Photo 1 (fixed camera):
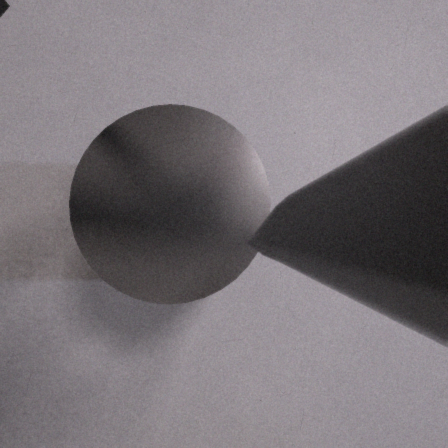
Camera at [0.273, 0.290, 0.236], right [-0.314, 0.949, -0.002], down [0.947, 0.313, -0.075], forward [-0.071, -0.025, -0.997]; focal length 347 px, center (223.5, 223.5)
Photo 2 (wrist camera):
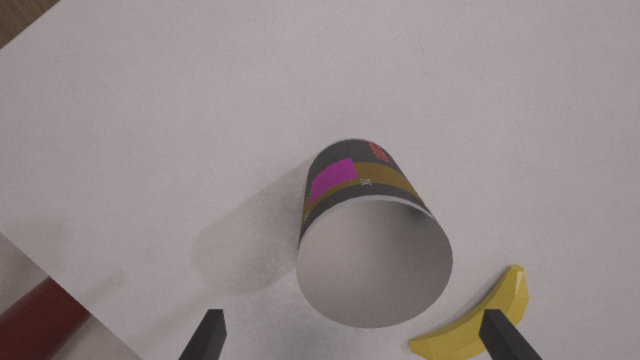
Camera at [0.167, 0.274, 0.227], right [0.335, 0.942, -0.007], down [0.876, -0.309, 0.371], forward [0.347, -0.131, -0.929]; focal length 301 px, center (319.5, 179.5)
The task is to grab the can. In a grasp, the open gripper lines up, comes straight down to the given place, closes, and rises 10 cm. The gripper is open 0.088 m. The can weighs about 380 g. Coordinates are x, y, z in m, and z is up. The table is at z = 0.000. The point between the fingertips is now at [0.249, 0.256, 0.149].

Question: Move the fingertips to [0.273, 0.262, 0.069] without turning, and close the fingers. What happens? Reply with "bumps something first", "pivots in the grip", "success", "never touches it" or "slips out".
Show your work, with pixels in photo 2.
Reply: Open fingertips: [290, 242] and [433, 241]
Their height above the table: 0.069 m
Way in: clear.
The fingers overlap it by 0.041 m from their tips.
Width at the pads: 0.072 m
Once gripped, the pads press on it about 10° from head-on.
Weight: about 380 g
Center of mass: [360, 214], 0.011 m horizontally from the middle of where it's gripped
The pads can hold that.
Answer: success

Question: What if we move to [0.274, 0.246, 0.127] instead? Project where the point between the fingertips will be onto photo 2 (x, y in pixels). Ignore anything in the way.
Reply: [344, 327]

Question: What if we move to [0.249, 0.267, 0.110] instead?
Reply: [367, 248]

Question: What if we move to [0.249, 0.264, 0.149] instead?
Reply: [375, 316]

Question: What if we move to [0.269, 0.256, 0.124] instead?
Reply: [361, 309]
